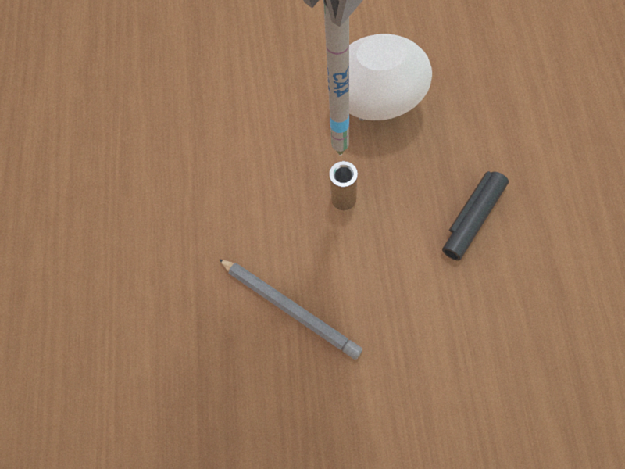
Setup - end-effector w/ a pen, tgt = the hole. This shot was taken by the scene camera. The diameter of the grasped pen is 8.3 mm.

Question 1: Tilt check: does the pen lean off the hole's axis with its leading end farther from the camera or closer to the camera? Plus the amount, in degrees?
0°

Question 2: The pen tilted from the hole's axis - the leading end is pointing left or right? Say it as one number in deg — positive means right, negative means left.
0

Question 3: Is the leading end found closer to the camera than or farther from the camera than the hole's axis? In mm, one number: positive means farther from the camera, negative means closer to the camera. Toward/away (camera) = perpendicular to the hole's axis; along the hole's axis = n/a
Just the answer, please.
-0.9

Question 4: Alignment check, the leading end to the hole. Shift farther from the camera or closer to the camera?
Farther
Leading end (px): [340, 155]
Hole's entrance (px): [343, 173]
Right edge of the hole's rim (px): [352, 173]
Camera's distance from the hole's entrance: 30.3 cm
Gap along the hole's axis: 22.0 mm
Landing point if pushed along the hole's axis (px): [341, 175]
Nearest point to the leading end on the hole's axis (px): [343, 153]
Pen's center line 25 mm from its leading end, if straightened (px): [339, 128]
